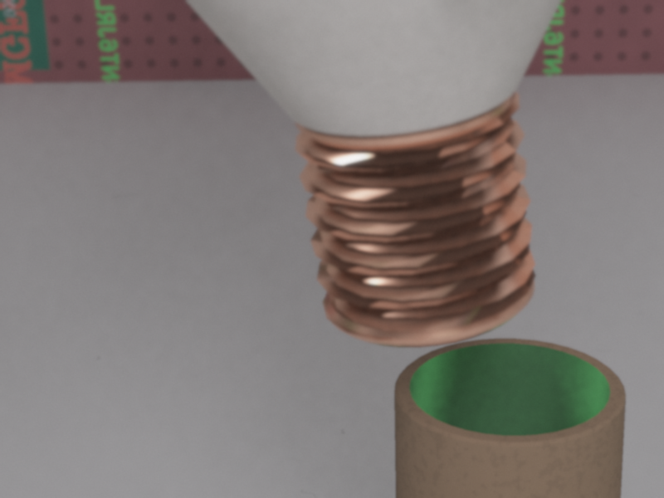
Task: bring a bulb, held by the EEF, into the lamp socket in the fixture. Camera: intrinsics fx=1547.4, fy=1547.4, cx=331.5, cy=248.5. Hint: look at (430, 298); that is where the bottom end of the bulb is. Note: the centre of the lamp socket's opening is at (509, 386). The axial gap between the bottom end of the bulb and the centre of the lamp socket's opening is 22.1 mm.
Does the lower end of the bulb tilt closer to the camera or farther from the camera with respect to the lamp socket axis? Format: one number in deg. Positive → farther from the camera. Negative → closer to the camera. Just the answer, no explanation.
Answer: 2.7
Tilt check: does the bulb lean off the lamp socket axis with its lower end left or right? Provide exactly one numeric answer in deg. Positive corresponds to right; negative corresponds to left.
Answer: 6.5
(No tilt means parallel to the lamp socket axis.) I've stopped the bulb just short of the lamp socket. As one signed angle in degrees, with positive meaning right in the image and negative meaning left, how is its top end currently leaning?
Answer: -6.5°
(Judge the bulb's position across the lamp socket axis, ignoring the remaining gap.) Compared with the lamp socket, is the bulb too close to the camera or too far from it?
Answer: Too close
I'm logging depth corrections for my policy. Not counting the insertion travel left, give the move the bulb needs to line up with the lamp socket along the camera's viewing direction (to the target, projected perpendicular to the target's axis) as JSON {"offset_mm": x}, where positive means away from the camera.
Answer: {"offset_mm": 20.3}
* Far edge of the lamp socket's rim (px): (507, 343)
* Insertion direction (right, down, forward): [0.03, 0.92, 0.38]
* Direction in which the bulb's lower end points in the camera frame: [0.14, 0.90, 0.41]
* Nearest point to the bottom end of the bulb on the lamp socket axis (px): (511, 235)
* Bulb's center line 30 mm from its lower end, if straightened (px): (429, 52)
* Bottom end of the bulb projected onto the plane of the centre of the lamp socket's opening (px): (430, 461)
